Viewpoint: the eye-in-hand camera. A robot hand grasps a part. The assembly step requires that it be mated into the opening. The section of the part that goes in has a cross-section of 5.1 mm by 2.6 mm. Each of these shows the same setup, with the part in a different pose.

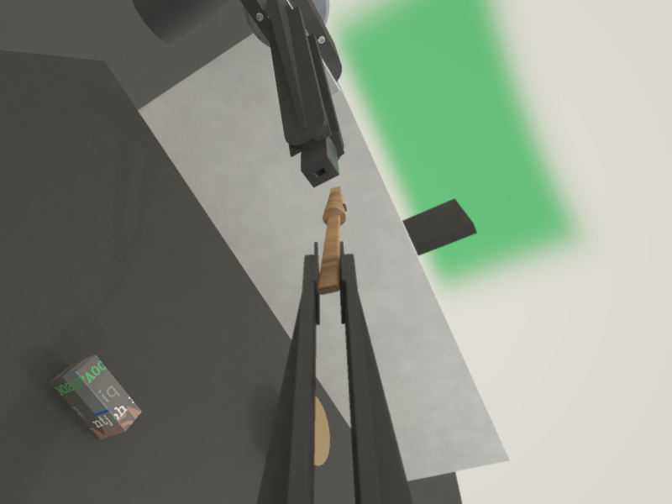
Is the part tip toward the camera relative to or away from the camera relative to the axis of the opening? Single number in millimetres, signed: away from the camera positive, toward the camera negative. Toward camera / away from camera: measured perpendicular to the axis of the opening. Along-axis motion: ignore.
8.5
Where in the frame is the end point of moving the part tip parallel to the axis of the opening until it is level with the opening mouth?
(336, 187)
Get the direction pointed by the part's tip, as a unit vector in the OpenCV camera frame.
[0.04, -0.60, 0.80]

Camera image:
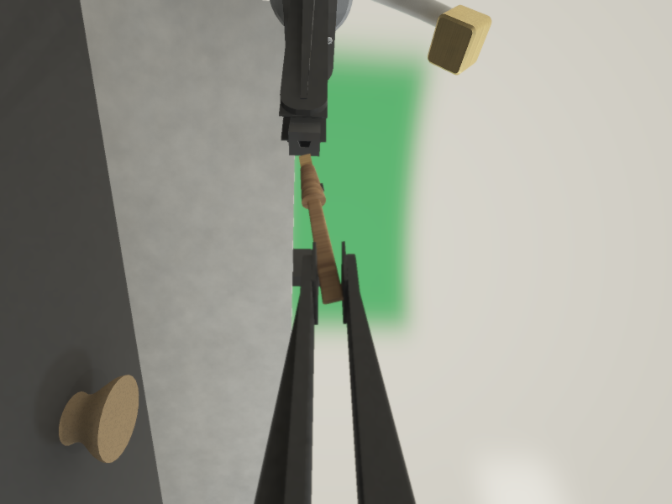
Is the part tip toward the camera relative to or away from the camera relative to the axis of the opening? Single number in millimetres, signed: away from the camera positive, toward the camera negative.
0.9
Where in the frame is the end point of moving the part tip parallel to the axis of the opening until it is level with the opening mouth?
(305, 146)
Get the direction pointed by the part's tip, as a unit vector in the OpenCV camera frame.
[-0.18, -0.83, 0.53]
